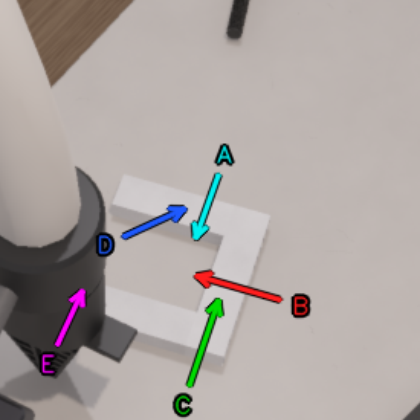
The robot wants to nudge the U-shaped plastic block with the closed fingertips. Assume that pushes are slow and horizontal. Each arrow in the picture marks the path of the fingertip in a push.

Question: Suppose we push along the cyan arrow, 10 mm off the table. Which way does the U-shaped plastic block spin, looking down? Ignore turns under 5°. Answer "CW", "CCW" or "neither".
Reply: neither
